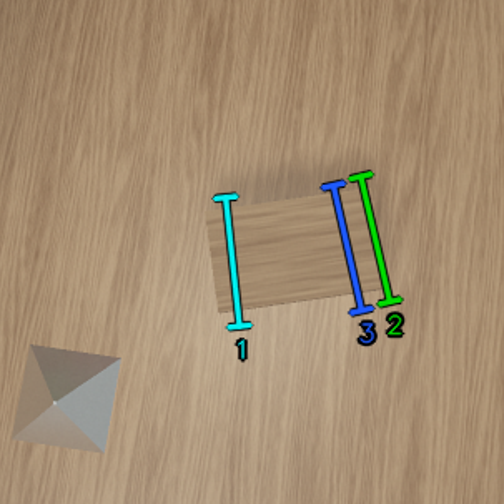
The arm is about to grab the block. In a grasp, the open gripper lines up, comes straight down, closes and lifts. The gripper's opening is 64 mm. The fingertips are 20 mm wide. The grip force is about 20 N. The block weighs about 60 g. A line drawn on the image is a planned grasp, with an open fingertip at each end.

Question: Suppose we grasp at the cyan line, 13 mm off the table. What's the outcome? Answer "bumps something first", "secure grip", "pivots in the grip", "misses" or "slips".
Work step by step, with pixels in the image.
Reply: Open fingertips: (225, 197) and (239, 326)
Way in: clear.
The fingers overlap it by 12 mm from their tips.
Width at the pads: 48 mm
Once gripped, the pads press on it head-on.
Weight: about 60 g
Center of mass: (294, 251), 32 mm horizontally from the middle of where it's gripped
The pads can hold that.
Answer: secure grip
